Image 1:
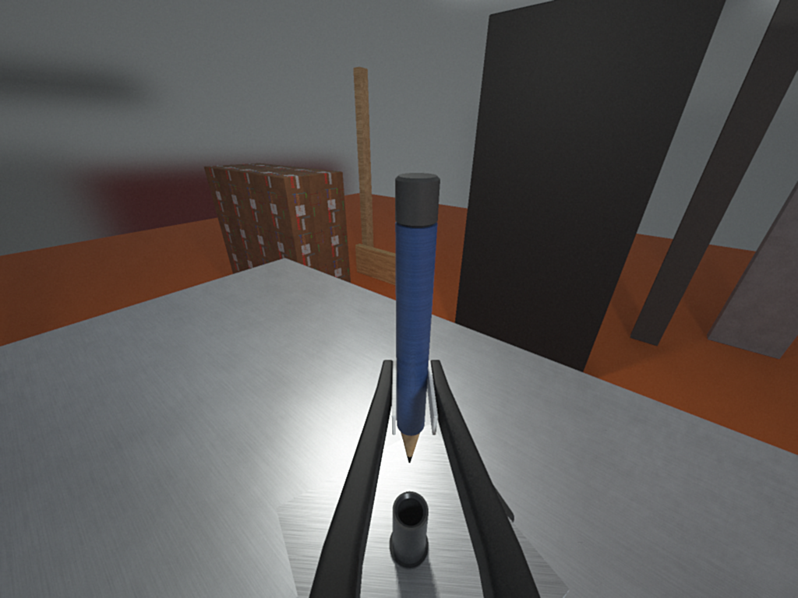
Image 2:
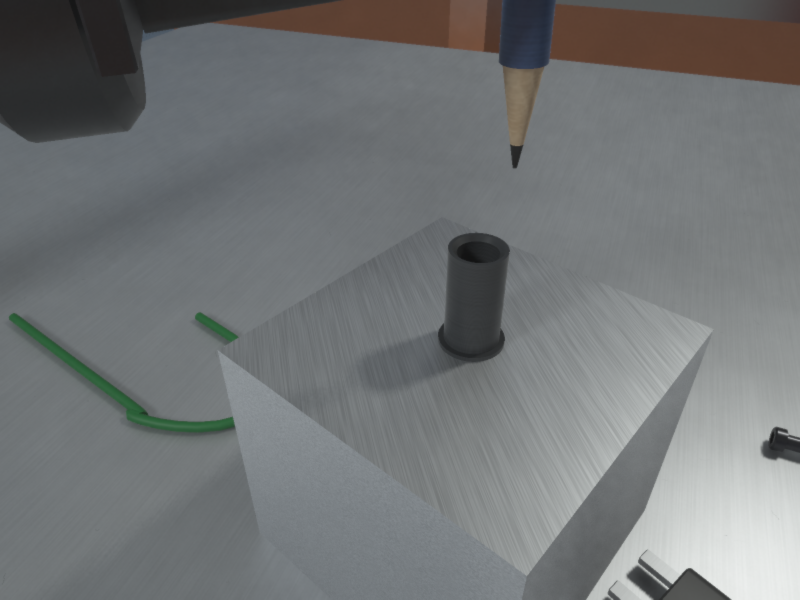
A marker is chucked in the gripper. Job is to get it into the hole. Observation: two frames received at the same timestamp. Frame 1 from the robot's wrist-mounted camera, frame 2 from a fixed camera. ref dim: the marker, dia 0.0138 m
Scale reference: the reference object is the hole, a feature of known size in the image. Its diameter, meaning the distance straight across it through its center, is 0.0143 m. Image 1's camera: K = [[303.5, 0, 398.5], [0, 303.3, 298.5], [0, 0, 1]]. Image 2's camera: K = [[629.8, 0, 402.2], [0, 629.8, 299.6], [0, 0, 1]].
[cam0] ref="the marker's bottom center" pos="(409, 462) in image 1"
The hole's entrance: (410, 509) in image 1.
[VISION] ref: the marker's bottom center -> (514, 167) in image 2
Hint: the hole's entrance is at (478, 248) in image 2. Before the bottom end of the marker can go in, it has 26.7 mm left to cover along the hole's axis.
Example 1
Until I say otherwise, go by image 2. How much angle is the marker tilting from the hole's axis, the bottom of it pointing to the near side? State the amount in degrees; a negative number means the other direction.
0
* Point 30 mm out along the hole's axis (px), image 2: (486, 162)
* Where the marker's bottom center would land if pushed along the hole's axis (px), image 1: (408, 490)
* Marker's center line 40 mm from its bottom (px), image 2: (526, 29)
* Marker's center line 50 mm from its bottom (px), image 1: (411, 396)
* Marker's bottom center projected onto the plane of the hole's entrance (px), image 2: (506, 242)
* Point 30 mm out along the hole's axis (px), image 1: (412, 477)
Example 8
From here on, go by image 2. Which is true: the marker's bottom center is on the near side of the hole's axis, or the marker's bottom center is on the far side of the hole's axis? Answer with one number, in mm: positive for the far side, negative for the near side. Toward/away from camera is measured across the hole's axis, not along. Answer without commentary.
5.3
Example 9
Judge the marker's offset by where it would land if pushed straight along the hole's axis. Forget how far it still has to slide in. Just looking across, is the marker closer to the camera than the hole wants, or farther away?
farther away
